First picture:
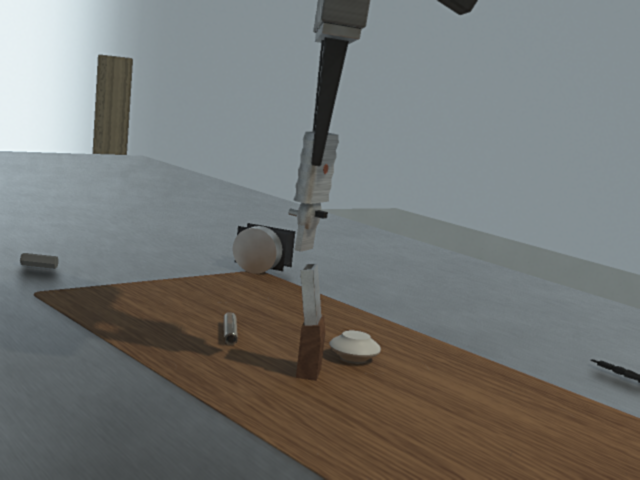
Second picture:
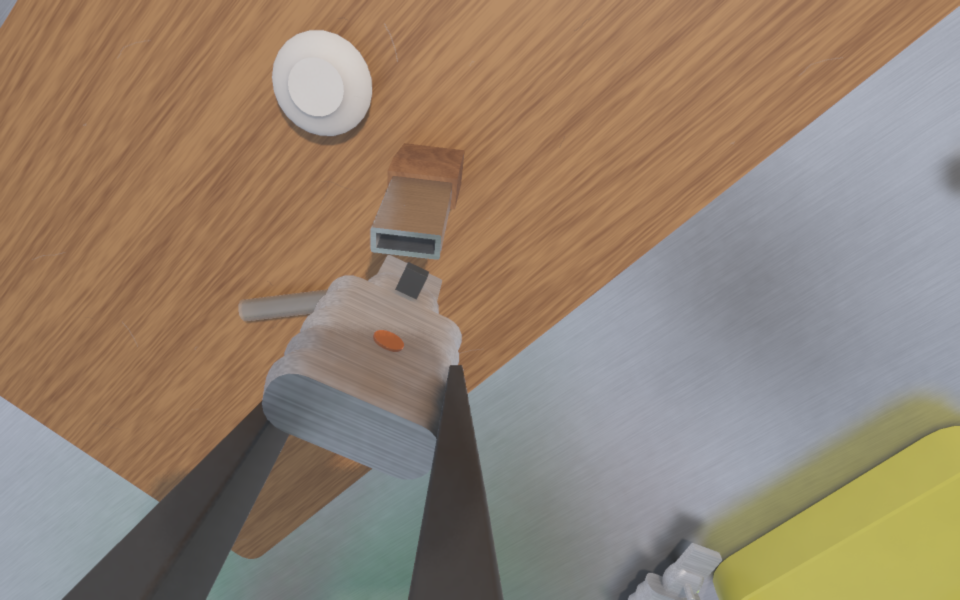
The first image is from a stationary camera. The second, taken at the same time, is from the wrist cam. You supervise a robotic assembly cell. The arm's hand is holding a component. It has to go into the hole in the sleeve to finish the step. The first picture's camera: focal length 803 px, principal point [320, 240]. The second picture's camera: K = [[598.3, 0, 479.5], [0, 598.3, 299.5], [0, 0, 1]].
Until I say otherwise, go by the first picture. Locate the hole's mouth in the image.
[309, 266]
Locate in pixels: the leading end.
[303, 249]
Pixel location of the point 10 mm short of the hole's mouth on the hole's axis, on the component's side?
[307, 251]
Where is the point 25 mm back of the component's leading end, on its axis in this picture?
[309, 211]
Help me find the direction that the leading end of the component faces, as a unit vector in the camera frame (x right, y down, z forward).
[-0.16, 0.97, 0.19]
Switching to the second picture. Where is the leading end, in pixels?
[412, 273]
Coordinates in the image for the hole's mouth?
[405, 243]
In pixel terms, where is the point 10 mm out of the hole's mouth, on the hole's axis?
[400, 261]
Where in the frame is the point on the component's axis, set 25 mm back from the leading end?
[398, 308]
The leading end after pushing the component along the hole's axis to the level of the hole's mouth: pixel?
[418, 250]
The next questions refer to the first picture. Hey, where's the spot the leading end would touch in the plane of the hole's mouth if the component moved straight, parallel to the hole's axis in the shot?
[305, 268]
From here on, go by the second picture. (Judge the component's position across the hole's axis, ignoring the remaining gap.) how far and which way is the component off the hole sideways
4.2 mm right
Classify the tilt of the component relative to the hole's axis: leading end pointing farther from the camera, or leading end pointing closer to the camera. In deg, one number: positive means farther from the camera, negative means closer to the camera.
13
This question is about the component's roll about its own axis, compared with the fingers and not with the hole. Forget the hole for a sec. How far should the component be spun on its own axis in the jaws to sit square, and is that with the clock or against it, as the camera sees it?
30 degrees against the clock
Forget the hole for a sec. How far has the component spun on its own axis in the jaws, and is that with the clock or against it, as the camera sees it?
30 degrees with the clock
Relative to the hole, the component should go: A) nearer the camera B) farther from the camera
A
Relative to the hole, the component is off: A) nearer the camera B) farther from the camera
B
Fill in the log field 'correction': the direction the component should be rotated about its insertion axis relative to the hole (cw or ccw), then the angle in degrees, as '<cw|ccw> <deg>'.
ccw 20
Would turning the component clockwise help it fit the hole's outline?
No.
